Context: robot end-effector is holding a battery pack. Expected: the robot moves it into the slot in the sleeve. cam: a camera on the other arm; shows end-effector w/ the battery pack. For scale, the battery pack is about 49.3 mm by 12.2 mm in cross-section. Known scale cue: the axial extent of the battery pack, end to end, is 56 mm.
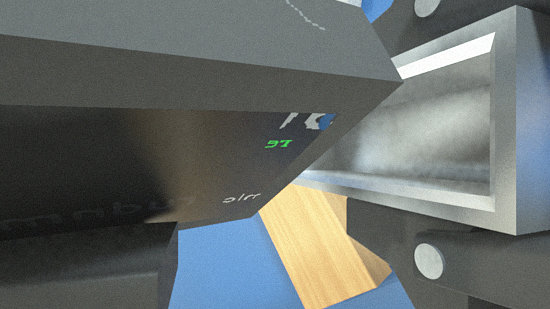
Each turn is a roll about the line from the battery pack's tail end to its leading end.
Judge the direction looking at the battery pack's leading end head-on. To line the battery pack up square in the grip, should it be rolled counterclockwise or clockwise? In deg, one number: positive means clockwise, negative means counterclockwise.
-28
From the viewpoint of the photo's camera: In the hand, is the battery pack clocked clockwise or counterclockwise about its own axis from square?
counterclockwise
